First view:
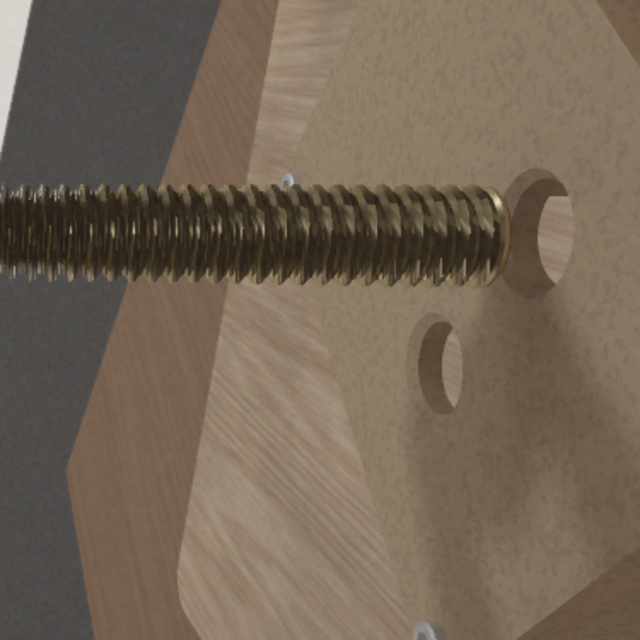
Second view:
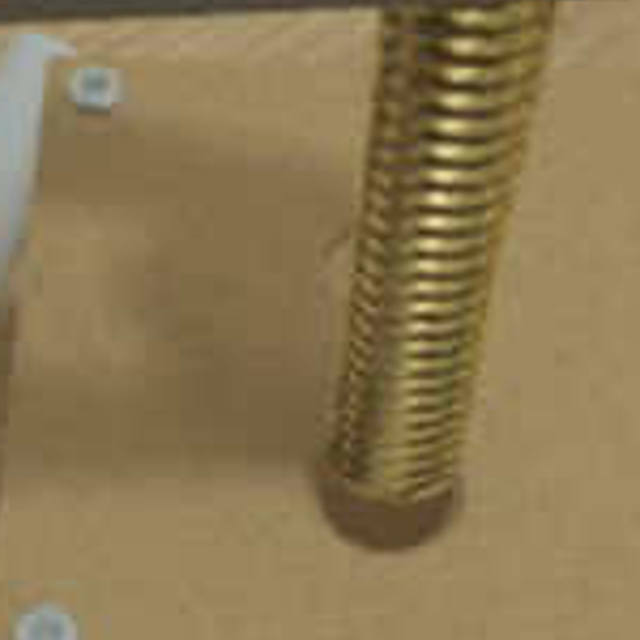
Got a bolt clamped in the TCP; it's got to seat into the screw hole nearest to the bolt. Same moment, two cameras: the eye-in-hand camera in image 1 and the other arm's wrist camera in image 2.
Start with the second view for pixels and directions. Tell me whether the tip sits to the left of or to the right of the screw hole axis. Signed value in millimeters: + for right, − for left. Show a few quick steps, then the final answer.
Tip at (394, 451), screw hole at (386, 486)
Gap along the axis ≈ 4.0 mm
Pushed straight in, it lands at (391, 475)
Its miss has a component of 4.2 px right
Scale that way ≈ 11.01 px/mm
Offset = 4.2 / 11.01 = 0.4 mm
So: 0.4
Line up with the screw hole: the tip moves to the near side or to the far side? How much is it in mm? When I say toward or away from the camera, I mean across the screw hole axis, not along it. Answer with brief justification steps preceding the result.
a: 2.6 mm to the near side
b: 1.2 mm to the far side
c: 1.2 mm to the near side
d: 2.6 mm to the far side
The second view: tip at (394, 451), screw hole at (386, 486)
The first view: tip at (486, 236), screw hole at (531, 233)
Let g be the gap along the axis, d the offset away from the second view's camera, and s the offset to the right in the second view
s ≈ 0.4 mm
In the second view it looks 3.2 mm out along the axis: 0.54 g + 0.84 d = 3.2
In the first view it looks 4.1 mm out along the axis: 0.87 g + 0.4 d + 0.29 s = 4.1
Solving: g = 4.0 mm, d = 1.2 mm
So: c
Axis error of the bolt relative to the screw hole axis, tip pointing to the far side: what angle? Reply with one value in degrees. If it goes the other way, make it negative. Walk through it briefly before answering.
Tip at (394, 451)
30 mm back along its center line: (433, 218)
If it were straight, that would be at (420, 229)
The difference has a component of 13.0 px to the far side
At about 10.42 px/mm, that's 13.0 / 10.42 = 1.2 mm
Its back end leans asin(1.2 / 30) = 2° that way, so its tip points to the near side
So: -2
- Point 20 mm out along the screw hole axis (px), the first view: (340, 231)
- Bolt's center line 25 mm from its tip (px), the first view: (249, 234)
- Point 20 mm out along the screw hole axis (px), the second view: (401, 354)
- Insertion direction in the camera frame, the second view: [-0.03, 0.47, 0.88]
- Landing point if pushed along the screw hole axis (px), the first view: (524, 237)
